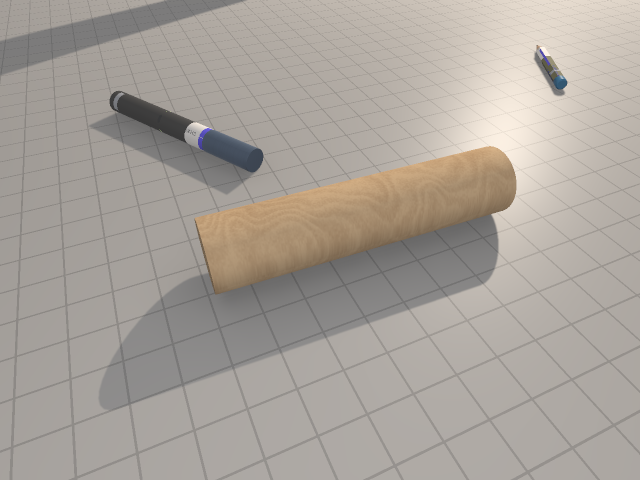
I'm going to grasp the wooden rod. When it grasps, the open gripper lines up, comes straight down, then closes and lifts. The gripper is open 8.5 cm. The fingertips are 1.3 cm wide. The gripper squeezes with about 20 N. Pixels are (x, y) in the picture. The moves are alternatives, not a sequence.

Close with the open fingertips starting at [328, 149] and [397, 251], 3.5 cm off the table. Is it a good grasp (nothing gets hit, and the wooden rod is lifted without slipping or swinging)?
No

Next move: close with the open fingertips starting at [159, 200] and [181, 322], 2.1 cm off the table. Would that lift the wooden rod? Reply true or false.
false

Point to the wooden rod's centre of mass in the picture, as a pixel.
[362, 214]

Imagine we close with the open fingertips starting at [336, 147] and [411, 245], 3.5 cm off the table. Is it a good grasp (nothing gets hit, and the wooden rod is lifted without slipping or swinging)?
No.

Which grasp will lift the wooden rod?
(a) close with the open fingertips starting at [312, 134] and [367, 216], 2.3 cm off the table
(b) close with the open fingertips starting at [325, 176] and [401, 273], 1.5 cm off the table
(b)

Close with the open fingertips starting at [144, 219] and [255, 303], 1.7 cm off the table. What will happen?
It slips out as the fingers close.
